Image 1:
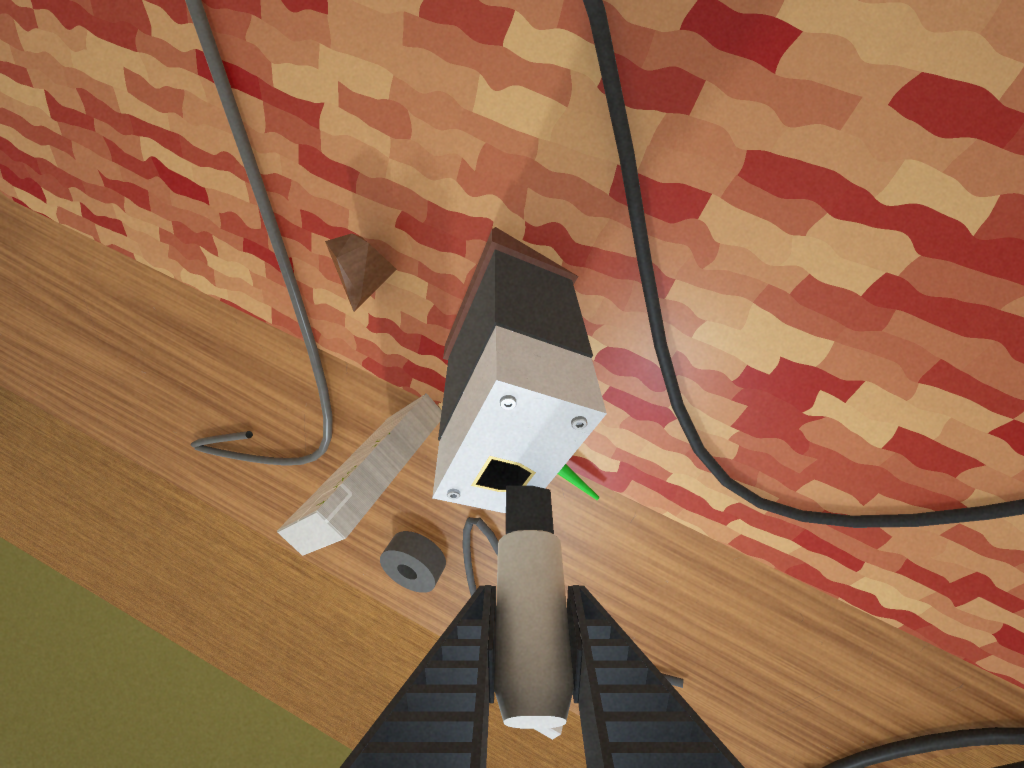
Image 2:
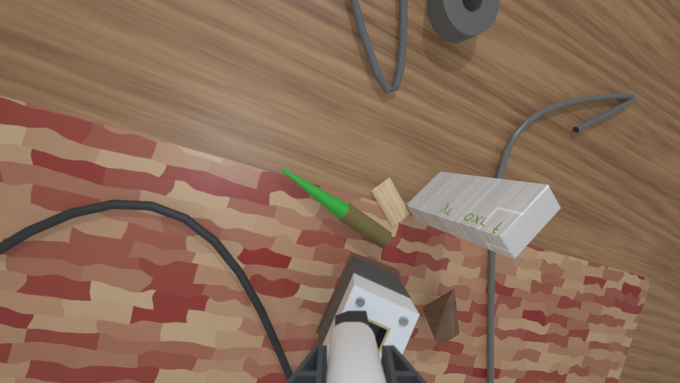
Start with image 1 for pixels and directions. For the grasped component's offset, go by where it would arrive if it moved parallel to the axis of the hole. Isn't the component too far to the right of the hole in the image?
Yes
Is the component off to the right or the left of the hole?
It's off to the right.
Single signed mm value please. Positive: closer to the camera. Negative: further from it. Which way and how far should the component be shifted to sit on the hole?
6.7
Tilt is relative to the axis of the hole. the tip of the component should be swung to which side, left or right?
left
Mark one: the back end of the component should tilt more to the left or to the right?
right
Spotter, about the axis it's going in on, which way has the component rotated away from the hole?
Counterclockwise
